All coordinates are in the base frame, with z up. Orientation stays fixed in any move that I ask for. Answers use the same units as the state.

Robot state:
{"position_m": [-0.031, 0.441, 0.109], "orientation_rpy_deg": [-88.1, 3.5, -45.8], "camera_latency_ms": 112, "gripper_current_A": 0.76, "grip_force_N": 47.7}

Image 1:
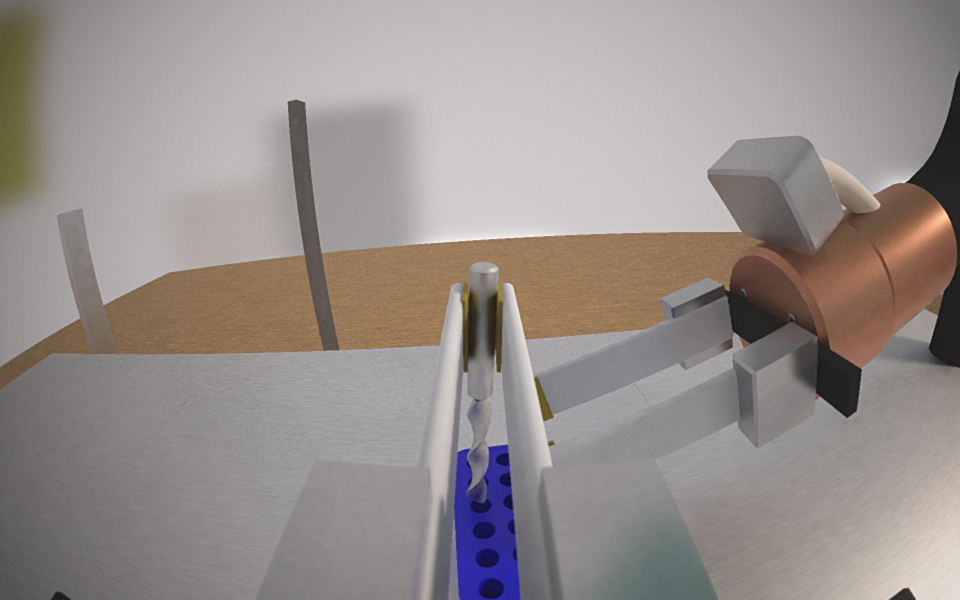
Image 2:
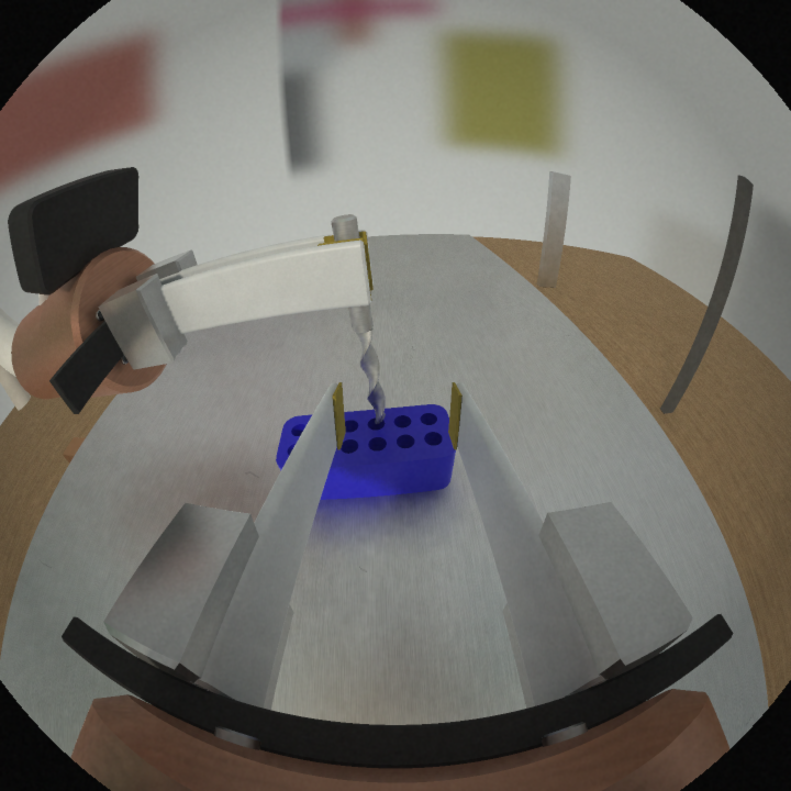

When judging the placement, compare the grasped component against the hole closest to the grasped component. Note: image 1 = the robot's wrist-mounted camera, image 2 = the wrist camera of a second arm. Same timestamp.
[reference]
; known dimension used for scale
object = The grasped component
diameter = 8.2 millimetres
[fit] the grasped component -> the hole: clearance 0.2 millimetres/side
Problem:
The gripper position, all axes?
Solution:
[-0.031, 0.441, 0.109]

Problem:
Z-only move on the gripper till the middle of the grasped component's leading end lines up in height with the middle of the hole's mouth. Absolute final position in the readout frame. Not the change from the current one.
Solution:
[-0.031, 0.441, 0.107]
